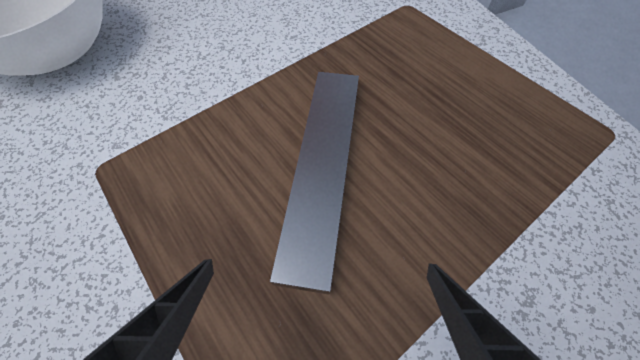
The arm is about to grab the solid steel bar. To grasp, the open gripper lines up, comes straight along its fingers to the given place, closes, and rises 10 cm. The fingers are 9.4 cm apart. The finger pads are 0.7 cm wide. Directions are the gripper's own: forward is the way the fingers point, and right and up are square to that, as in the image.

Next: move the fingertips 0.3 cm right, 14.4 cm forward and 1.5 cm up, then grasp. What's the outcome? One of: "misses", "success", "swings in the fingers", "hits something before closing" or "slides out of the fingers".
misses
